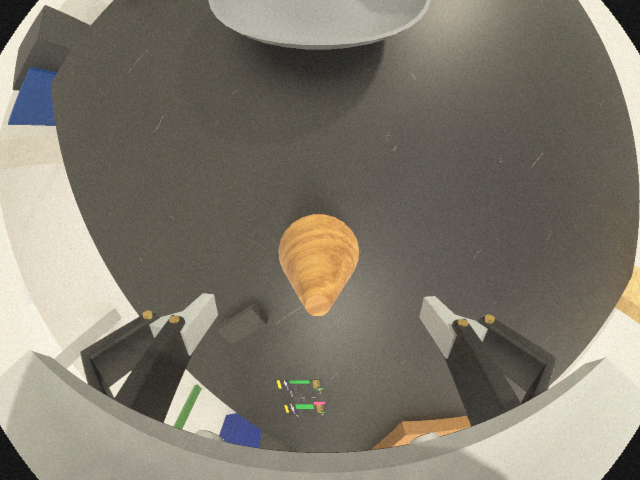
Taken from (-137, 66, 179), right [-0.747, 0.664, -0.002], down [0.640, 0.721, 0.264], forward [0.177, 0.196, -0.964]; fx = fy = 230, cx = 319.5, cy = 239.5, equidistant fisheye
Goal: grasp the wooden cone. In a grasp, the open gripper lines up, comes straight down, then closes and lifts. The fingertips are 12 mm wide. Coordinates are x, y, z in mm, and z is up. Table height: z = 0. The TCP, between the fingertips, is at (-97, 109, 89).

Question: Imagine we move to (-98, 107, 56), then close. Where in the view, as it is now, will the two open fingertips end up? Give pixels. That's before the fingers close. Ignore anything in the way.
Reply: (234, 274) and (401, 276)

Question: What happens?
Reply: It's held firmly, and lifts cleanly.

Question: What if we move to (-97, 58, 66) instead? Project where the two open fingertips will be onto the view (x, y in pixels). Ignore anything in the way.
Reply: (172, 221) and (352, 221)

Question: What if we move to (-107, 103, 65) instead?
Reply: (233, 267) and (413, 269)

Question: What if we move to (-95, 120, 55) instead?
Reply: (246, 291) and (406, 292)

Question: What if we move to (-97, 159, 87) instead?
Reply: (286, 361) and (454, 350)
